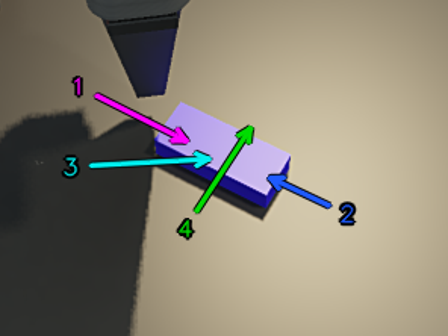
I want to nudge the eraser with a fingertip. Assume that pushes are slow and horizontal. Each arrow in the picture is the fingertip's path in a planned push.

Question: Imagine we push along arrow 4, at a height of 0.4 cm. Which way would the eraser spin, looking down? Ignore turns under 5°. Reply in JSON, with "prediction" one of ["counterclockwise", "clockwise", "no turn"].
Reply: {"prediction": "counterclockwise"}
